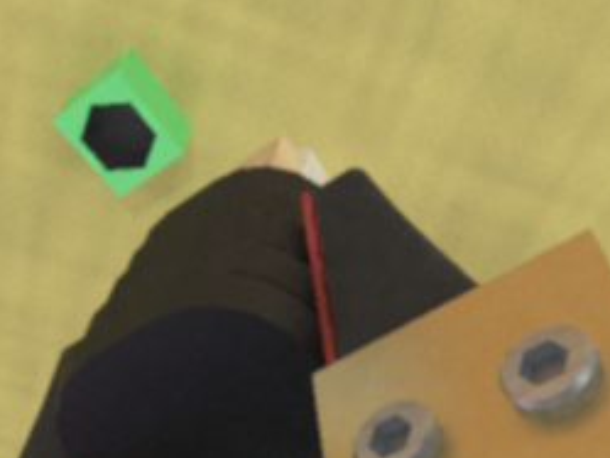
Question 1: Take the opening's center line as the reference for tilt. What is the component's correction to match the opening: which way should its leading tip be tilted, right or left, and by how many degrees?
Left, 6 degrees

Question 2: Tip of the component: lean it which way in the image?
Left

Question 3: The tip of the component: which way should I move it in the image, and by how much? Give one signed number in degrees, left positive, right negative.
6°

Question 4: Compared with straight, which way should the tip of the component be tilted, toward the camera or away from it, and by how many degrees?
Toward the camera, 5°

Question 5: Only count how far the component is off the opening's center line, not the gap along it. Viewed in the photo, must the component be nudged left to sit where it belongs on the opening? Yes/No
Yes

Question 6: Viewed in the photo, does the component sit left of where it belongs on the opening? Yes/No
No

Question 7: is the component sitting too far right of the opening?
yes
